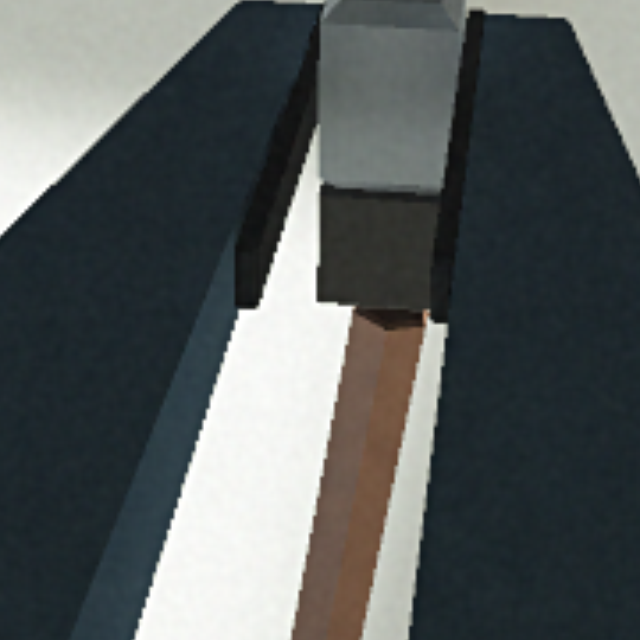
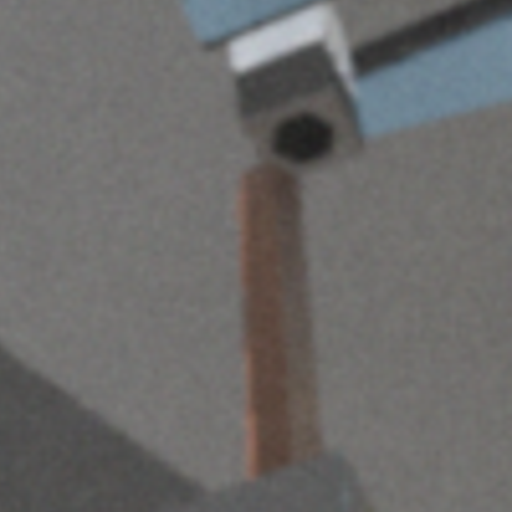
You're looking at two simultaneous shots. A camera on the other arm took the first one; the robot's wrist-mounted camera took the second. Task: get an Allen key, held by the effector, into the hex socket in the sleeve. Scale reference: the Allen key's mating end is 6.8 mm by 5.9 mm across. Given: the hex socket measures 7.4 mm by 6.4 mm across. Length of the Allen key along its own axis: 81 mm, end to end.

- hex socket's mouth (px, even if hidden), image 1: x=389, y=272
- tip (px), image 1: x=392, y=302
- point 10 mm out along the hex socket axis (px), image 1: x=386, y=383
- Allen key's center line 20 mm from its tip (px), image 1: x=352, y=505
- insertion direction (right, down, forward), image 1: [0.02, -0.93, -0.36]
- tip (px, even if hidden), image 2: x=268, y=186
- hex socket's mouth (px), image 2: x=303, y=139
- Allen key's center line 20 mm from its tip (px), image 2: x=275, y=296
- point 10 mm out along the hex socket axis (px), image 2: x=312, y=199
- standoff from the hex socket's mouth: 5.6 mm
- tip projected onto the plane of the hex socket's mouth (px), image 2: x=264, y=153
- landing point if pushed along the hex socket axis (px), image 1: x=393, y=241
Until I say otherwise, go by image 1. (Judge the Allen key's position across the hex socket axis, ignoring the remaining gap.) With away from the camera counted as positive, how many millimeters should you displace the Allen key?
-4.5 mm
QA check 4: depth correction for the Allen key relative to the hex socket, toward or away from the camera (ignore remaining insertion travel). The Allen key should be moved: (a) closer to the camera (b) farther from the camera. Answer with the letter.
a
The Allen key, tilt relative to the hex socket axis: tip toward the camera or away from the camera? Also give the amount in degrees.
0°
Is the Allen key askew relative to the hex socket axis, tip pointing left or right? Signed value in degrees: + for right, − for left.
8
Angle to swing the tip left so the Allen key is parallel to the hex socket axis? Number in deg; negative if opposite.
8
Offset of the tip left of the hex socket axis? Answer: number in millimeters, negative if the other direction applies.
-0.3
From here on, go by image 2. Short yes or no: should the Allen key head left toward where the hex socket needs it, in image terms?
No
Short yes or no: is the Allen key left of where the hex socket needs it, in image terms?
Yes
